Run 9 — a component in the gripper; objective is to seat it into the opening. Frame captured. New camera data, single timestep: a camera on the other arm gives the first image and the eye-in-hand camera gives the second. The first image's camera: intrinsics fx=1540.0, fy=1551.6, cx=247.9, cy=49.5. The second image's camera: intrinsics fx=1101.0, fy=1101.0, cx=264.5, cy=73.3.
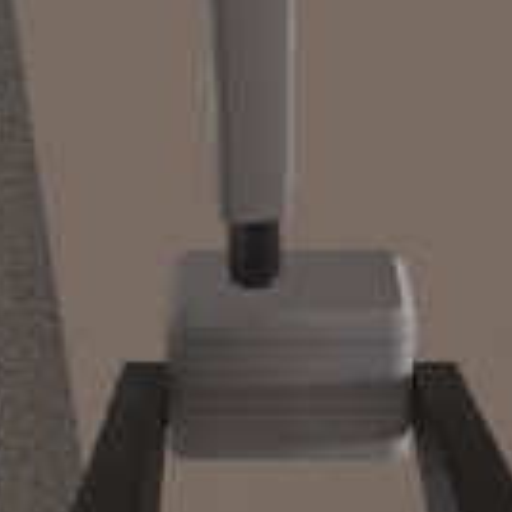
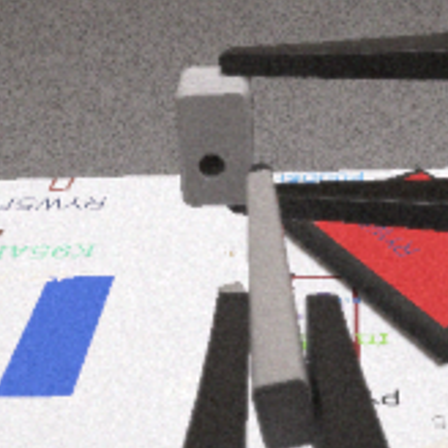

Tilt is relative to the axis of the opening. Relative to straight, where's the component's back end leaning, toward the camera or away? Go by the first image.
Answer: It's leaning toward the camera.
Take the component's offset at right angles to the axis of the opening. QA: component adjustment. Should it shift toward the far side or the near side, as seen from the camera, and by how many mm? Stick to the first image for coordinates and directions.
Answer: Far side, 9 mm
